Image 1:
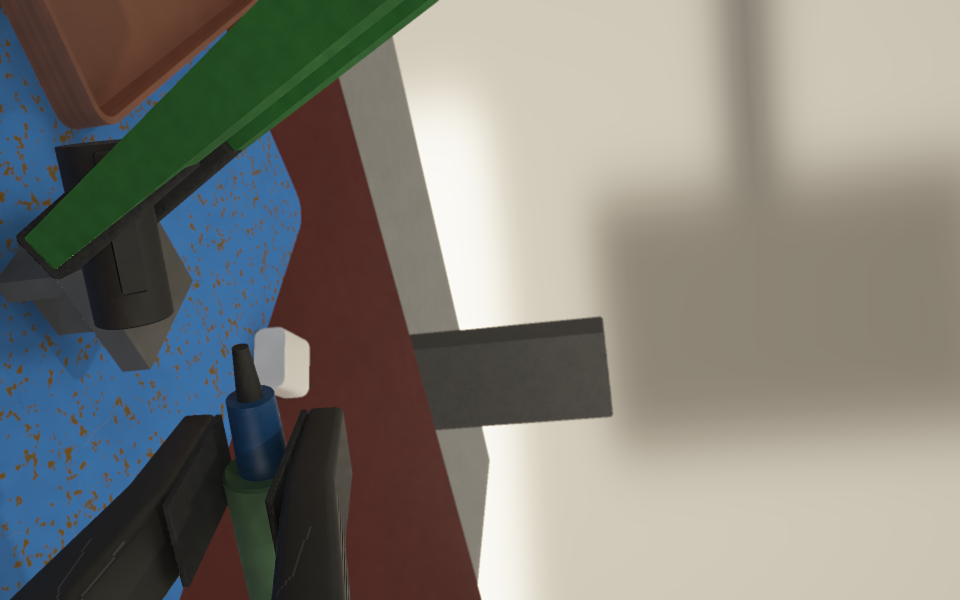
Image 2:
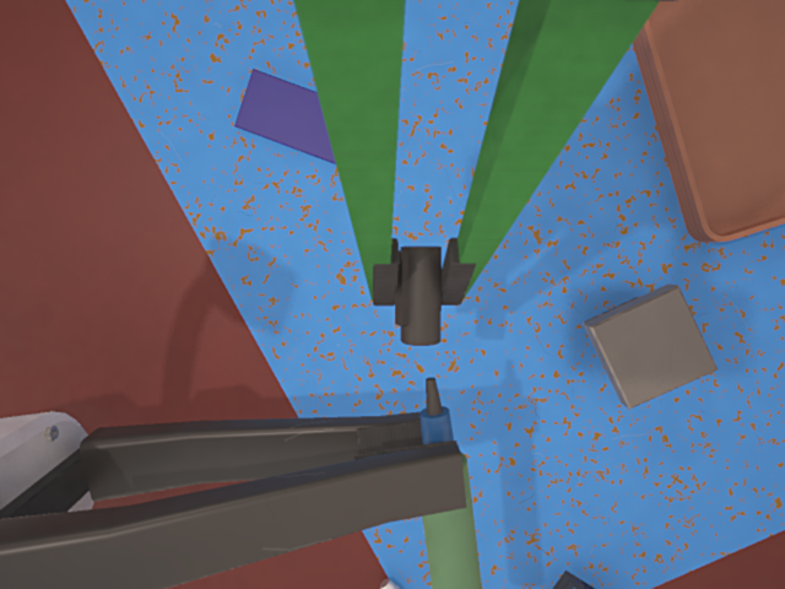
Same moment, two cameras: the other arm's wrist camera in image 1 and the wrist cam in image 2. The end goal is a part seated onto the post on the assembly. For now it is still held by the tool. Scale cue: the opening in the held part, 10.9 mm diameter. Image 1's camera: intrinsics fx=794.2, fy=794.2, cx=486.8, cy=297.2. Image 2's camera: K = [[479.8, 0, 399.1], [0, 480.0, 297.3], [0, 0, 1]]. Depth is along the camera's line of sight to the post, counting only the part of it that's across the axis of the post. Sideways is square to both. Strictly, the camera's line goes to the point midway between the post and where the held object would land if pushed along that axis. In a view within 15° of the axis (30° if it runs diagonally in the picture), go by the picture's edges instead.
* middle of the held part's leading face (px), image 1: [135, 318]
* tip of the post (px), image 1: [240, 347]
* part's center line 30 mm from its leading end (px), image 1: [99, 149]
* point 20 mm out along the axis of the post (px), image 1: [218, 243]
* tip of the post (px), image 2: [430, 378]
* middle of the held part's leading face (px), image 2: [420, 341]
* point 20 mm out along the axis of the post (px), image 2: [422, 313]
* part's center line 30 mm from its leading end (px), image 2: [420, 250]
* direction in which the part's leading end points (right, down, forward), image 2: [0.00, 0.99, 0.14]
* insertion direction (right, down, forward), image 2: [0.13, 0.98, 0.17]
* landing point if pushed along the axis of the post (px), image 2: [423, 361]
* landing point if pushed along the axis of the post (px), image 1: [144, 353]
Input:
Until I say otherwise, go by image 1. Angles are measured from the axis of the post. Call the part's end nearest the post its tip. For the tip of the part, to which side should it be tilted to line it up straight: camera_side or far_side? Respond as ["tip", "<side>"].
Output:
["tip", "far_side"]
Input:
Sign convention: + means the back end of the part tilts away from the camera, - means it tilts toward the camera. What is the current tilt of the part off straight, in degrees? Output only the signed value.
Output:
+7
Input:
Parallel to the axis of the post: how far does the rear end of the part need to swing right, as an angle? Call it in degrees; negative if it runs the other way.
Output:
-2
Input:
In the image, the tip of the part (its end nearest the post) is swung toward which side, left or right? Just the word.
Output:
left
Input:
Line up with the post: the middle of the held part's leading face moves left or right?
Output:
right
